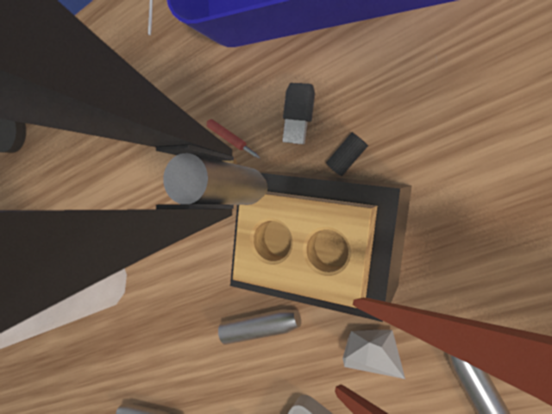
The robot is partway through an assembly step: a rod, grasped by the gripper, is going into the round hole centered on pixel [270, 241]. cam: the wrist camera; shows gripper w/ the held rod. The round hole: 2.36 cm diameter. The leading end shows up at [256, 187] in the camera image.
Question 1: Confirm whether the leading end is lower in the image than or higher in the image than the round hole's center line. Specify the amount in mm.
Higher, 31 mm
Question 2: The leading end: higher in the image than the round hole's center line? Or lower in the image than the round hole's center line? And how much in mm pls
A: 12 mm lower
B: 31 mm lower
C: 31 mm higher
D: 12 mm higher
C
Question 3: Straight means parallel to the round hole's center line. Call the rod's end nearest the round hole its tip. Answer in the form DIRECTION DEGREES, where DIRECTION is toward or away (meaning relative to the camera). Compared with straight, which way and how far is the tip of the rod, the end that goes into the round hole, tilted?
away 4
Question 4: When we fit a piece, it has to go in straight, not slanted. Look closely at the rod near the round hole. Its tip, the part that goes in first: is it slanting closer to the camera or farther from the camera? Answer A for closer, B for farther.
B
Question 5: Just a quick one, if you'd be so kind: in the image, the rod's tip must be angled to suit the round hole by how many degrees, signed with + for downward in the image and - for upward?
-3°
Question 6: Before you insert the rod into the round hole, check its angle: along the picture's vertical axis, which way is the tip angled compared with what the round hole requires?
Down
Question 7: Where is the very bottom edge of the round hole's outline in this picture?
[274, 261]
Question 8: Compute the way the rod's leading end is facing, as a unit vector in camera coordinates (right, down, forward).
[0.33, 0.00, 0.94]
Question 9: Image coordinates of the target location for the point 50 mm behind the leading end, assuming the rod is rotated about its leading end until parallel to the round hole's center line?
[206, 190]
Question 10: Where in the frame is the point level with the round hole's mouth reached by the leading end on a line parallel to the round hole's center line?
[264, 186]
